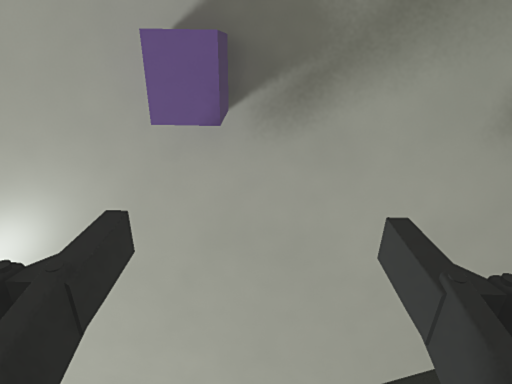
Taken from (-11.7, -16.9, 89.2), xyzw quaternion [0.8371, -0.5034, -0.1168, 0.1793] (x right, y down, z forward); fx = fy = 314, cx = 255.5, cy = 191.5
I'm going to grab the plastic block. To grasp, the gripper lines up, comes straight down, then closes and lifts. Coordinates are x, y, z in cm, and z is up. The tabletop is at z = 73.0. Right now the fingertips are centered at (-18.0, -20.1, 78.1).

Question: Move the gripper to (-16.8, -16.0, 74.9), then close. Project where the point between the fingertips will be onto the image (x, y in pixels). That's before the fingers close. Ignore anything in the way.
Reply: (192, 144)

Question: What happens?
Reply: The fingers miss it, and close on air.

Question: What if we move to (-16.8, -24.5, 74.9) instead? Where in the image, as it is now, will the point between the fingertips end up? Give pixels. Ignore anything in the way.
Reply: (342, 218)

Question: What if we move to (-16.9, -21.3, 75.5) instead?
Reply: (290, 199)
